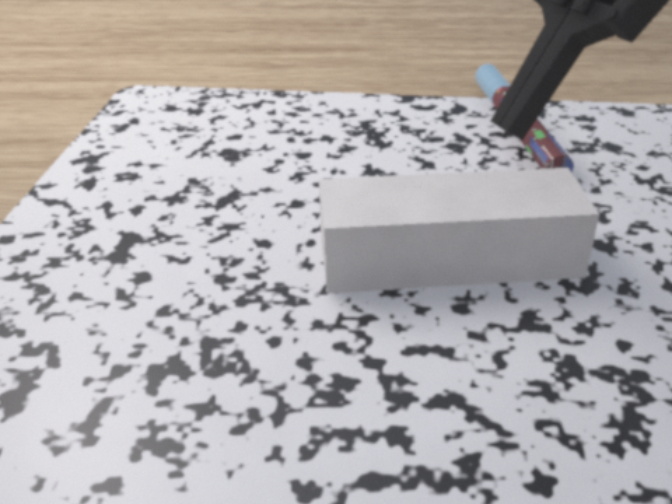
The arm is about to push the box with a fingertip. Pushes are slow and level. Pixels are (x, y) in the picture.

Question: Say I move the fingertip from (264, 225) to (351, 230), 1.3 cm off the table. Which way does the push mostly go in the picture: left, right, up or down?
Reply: right

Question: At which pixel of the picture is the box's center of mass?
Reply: (452, 228)

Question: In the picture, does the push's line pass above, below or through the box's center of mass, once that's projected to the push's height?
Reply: Through it

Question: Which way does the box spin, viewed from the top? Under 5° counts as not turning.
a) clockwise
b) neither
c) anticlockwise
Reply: b
